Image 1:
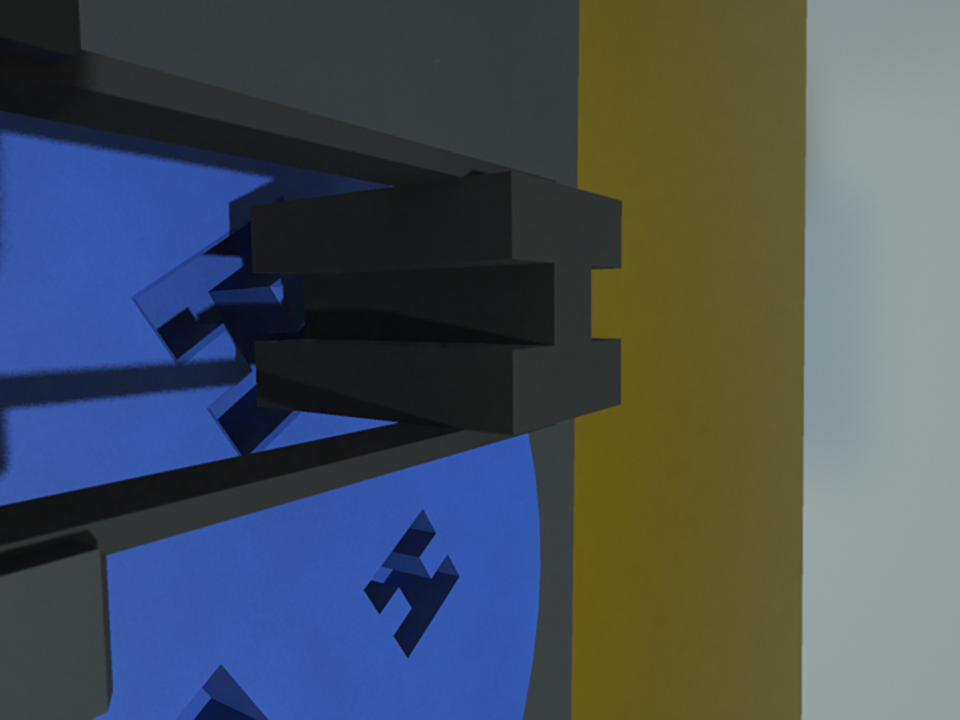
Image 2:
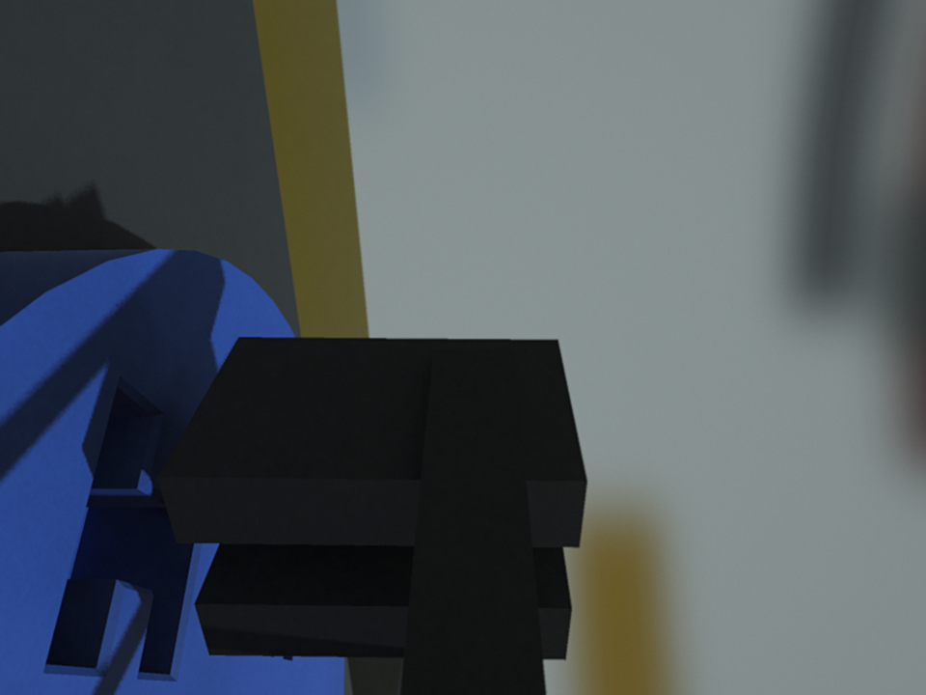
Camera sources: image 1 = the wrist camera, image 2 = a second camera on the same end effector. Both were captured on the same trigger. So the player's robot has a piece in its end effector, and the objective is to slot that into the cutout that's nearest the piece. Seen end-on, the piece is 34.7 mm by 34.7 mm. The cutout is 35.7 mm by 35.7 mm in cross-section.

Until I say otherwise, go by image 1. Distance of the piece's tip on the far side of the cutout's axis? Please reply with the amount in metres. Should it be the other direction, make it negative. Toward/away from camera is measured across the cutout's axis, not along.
0.008
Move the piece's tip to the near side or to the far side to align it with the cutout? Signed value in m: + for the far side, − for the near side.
-0.008
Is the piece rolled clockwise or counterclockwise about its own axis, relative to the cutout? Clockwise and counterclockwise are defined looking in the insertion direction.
Clockwise
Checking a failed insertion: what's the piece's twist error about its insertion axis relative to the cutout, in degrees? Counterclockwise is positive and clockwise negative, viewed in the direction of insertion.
-32°
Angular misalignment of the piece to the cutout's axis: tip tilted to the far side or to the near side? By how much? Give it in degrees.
Near side, 1 degree
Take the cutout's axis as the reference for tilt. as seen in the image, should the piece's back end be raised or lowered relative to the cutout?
it should be raised.
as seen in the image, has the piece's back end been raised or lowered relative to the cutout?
it's been lowered.
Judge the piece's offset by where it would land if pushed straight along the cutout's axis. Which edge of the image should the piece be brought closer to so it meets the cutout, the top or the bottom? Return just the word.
bottom
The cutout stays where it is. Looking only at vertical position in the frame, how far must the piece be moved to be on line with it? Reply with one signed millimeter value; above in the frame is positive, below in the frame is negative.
-4 mm
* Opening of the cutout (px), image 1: [264, 328]
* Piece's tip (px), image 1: [328, 306]
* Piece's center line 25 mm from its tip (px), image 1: [429, 305]
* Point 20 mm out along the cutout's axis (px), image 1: [336, 325]
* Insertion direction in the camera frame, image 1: [-0.81, 0.00, 0.59]
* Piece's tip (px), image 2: [224, 487]
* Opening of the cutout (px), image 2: [150, 540]
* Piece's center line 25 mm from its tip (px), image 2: [383, 489]
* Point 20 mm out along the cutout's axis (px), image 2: [281, 540]
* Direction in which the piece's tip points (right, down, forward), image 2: [-1.00, -0.01, 0.01]
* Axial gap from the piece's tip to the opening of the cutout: 0.010 m
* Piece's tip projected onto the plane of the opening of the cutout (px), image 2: [165, 487]
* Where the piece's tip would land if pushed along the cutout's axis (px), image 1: [295, 308]
